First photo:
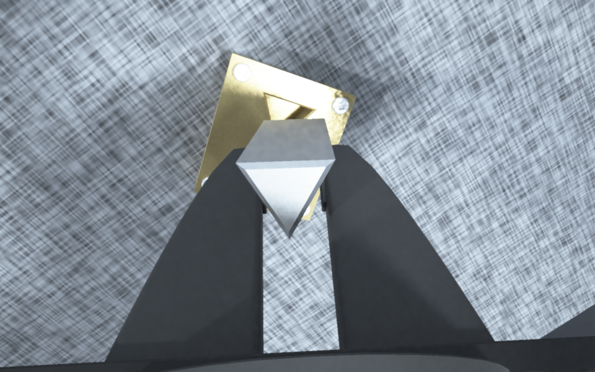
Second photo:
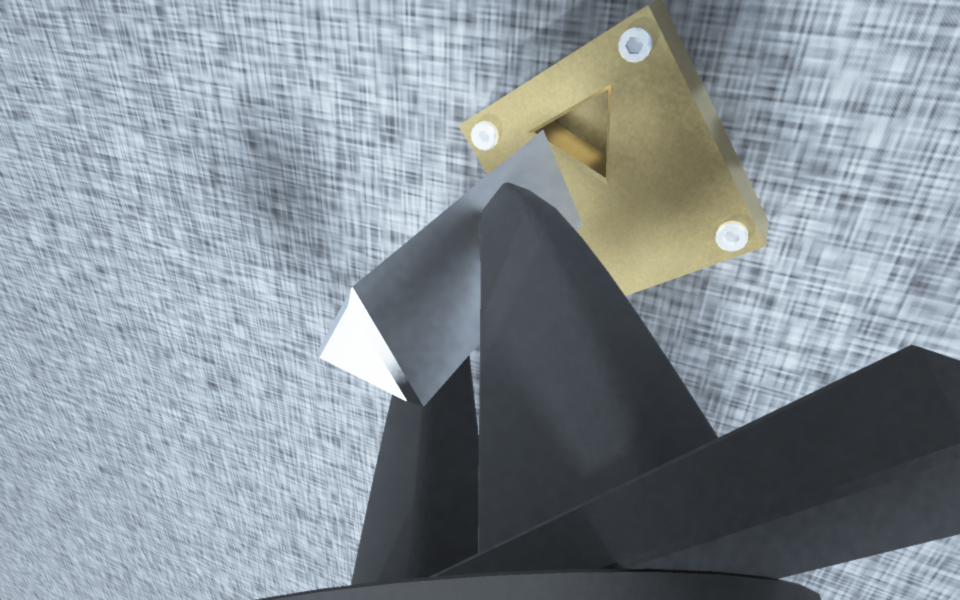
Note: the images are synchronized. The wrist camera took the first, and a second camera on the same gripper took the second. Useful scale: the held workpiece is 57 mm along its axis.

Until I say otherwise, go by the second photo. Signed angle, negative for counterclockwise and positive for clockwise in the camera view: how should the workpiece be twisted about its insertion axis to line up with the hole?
21°
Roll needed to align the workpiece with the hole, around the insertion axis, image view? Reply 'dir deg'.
cw 21
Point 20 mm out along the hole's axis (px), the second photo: [554, 161]
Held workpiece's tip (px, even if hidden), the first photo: [295, 135]
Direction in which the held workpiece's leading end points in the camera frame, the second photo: [0.52, -0.55, 0.65]
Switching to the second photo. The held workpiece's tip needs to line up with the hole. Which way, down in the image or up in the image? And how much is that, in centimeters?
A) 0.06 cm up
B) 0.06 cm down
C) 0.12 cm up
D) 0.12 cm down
C
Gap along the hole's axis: 2.94 cm
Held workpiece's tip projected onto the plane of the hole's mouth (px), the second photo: [582, 140]
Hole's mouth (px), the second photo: [580, 135]
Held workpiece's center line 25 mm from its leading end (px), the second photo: [475, 244]
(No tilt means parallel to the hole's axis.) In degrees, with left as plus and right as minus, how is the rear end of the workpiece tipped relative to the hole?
+8°
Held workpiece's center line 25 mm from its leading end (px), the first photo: [292, 153]
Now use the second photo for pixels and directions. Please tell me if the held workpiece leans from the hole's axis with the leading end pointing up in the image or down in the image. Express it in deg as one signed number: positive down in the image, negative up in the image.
-7
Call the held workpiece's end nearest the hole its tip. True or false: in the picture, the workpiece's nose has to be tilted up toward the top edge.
False
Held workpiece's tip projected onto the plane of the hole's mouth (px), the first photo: [283, 119]
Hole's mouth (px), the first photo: [285, 116]
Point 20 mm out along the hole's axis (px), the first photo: [292, 127]
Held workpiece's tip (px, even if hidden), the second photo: [541, 182]
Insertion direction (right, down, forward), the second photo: [0.40, -0.48, 0.78]
